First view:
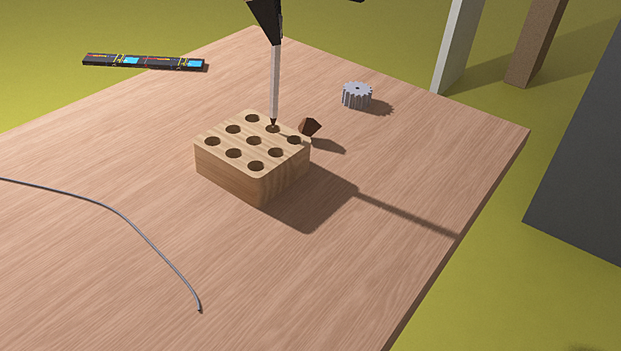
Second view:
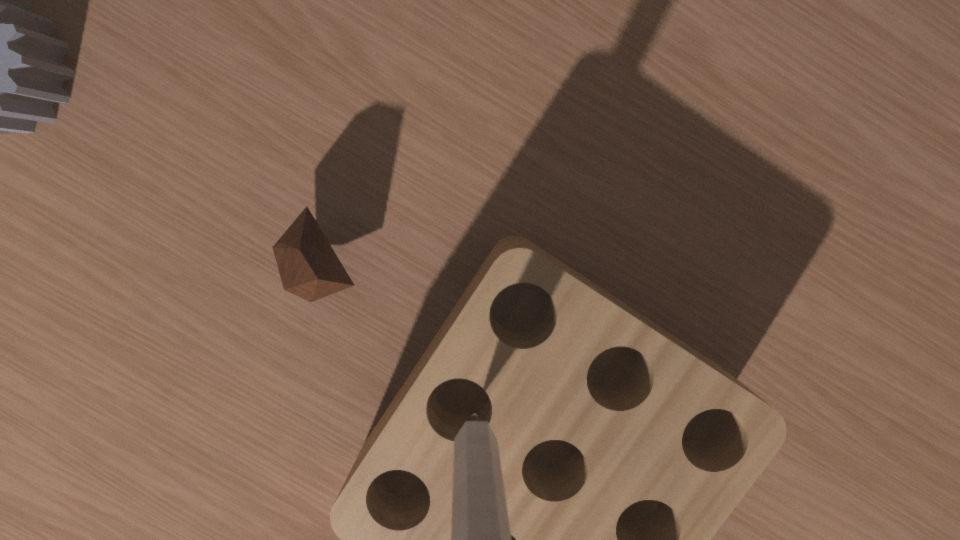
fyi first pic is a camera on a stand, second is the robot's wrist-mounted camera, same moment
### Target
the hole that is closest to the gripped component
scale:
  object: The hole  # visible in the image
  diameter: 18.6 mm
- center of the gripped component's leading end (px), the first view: [273, 127]
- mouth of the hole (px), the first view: [273, 128]
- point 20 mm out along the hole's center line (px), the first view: [273, 114]
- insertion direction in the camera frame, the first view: [-0.07, 0.77, 0.64]
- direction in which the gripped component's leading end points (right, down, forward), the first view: [-0.08, 0.74, 0.67]
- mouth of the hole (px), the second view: [459, 410]
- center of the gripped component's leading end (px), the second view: [474, 415]
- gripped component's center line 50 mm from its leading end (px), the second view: [479, 506]
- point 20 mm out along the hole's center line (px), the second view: [454, 439]
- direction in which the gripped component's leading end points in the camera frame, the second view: [-0.03, -0.12, 0.99]
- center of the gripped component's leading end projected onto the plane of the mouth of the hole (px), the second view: [475, 409]
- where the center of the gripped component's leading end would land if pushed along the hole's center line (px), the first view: [272, 130]
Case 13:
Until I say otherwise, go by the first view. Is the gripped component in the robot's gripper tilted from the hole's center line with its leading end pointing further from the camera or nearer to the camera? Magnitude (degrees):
further, 3 degrees
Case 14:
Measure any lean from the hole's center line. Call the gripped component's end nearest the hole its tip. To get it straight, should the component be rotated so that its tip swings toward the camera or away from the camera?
Toward the camera
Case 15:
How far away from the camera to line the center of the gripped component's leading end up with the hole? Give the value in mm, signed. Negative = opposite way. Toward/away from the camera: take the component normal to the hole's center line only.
4.5
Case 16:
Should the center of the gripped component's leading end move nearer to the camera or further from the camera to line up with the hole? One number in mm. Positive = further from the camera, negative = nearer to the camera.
4.5
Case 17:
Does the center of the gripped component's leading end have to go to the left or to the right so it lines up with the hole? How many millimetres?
right, 0.3 mm
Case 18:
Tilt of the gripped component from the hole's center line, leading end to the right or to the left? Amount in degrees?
0 degrees
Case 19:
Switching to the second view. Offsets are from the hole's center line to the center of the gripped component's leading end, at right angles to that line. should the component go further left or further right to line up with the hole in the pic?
further left
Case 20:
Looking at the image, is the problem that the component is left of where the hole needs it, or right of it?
It's right of it.
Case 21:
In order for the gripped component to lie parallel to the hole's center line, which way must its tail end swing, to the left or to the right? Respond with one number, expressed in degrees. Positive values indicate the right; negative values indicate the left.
-3
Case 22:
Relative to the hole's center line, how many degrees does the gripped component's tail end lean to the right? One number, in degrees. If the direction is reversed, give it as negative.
3
